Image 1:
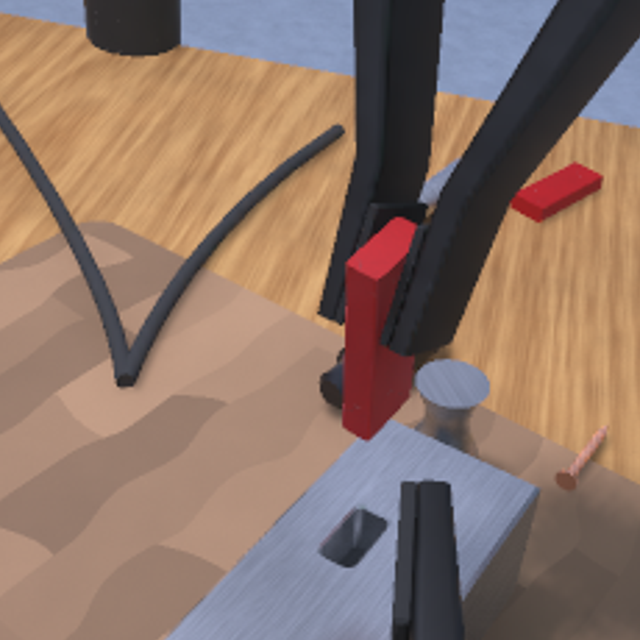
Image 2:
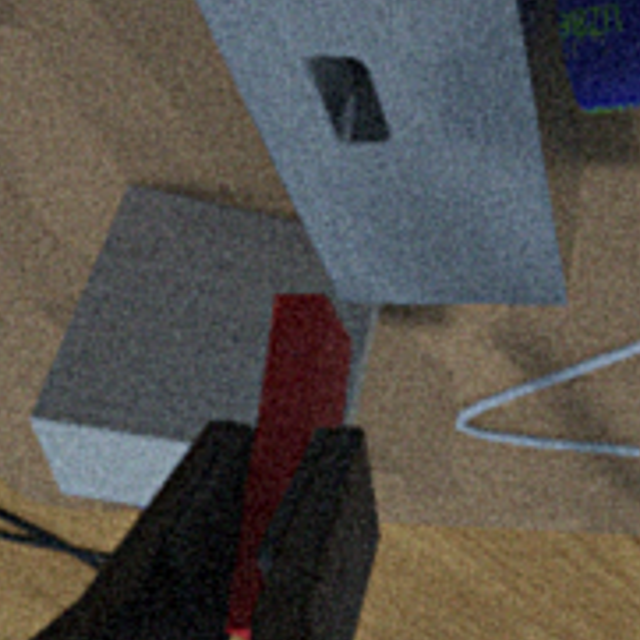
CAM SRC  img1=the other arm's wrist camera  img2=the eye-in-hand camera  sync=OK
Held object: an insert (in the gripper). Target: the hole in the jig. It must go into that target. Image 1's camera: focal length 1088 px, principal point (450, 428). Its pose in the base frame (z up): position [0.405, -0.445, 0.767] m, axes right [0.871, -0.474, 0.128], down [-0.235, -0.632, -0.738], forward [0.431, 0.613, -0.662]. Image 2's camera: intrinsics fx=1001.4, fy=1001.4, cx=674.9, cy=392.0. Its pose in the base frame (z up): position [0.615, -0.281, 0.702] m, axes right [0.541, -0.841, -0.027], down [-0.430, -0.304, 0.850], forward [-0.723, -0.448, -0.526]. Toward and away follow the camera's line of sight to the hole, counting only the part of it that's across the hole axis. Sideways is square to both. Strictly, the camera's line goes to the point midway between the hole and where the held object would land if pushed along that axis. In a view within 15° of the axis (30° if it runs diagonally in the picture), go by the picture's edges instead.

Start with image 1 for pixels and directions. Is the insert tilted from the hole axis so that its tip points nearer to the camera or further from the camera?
Further
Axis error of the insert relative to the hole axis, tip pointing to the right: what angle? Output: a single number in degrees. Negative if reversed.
1.6
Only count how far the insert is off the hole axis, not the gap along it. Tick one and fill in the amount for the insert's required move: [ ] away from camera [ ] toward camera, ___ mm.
Away from camera, 2.9 mm
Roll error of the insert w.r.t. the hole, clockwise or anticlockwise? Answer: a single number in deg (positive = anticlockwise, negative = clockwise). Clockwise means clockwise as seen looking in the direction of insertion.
-3.5
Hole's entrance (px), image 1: (354, 535)
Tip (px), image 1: (376, 410)
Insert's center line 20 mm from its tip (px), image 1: (381, 344)
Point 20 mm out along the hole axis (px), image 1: (361, 474)
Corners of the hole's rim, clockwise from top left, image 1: (358, 504), (391, 520), (351, 568), (316, 551)
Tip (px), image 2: (315, 319)
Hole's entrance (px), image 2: (349, 104)
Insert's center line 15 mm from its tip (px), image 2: (303, 418)
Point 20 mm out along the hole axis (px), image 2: (323, 196)
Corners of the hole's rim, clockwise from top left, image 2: (303, 58), (362, 59), (392, 145), (338, 145)
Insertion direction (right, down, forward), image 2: [0.03, -0.85, 0.53]
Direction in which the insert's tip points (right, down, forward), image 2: [-0.02, -0.92, 0.39]
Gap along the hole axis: 41.8 mm
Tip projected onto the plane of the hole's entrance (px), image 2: (370, 112)
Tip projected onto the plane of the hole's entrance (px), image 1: (361, 545)
